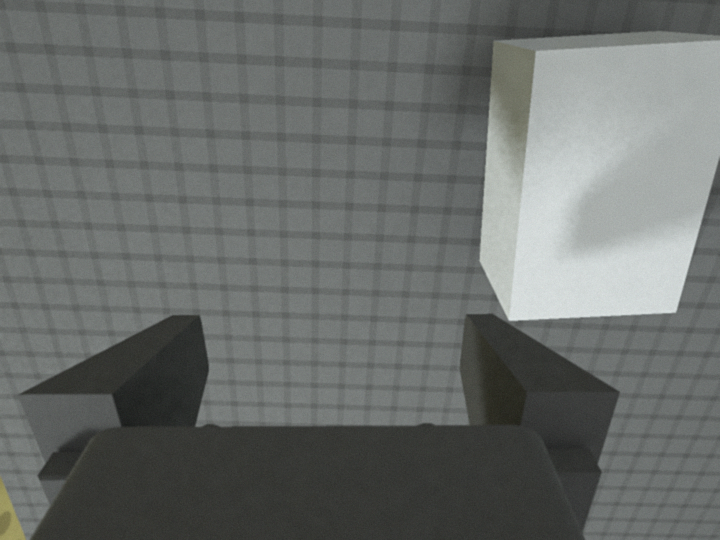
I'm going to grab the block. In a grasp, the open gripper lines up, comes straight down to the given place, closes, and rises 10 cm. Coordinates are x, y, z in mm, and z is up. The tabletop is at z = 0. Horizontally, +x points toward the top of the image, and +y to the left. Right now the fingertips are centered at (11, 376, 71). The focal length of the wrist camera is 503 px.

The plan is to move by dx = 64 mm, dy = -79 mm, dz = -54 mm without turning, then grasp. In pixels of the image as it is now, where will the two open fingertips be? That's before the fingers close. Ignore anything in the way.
(484, 61) and (708, 61)

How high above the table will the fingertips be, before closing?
17 mm

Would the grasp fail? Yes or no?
No

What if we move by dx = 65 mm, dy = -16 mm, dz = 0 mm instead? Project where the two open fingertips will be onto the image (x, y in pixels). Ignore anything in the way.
(240, 83) and (571, 83)

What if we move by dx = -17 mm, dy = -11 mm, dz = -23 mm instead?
(266, 342) and (477, 341)
